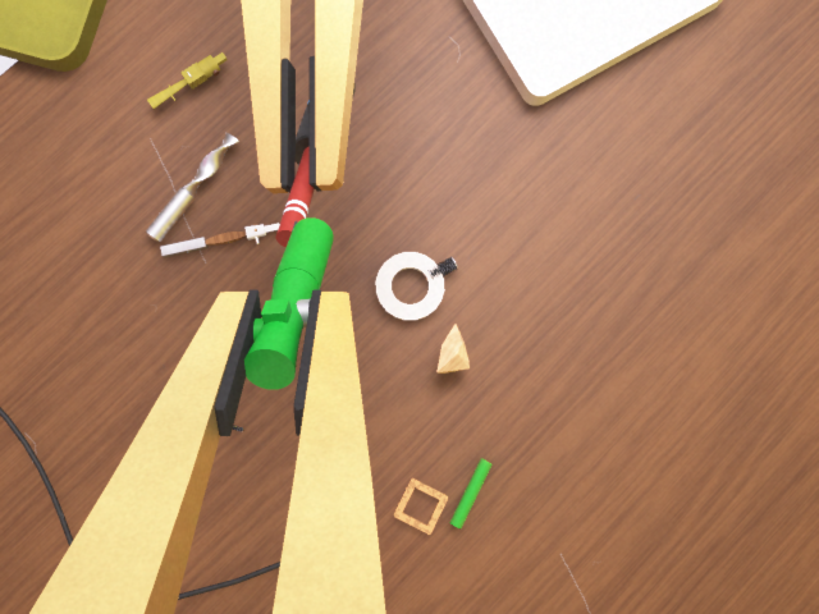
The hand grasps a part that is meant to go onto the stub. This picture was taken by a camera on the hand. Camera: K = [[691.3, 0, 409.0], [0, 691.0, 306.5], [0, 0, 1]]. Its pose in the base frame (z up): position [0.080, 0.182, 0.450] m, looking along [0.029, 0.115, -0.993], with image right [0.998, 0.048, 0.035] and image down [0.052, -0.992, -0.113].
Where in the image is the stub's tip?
(287, 239)

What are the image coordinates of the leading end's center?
(313, 235)

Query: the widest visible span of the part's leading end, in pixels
42 px

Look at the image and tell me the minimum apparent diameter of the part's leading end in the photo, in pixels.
35 px

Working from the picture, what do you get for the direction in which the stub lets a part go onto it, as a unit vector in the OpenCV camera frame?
[0.08, -0.72, 0.69]

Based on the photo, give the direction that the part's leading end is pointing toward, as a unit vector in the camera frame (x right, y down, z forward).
[0.05, -0.57, 0.82]

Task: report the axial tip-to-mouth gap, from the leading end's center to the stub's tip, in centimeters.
0.1 cm

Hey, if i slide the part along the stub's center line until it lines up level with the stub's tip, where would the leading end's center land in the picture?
(313, 232)

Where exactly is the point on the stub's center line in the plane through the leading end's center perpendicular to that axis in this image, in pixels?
(286, 241)

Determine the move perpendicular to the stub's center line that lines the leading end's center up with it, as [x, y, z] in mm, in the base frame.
[-7.1, -1.5, -2.7]

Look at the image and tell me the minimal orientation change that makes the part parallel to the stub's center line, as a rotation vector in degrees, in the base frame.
[12, -1, -1]

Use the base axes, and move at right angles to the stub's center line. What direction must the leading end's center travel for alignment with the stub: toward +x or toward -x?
-x

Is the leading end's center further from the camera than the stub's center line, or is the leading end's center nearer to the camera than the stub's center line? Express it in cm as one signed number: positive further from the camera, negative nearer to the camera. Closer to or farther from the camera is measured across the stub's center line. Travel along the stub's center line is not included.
-0.5

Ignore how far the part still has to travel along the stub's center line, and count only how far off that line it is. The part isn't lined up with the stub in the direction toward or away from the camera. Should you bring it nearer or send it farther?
Farther

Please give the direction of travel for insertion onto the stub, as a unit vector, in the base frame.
[0.06, 0.80, -0.60]

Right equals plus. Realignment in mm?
-6 mm

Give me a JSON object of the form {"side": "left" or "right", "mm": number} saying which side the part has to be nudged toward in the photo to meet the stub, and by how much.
{"side": "left", "mm": 6}

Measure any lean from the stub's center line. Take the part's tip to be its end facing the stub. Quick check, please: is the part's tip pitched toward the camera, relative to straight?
No

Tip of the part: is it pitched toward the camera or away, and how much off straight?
Away, 11.9°
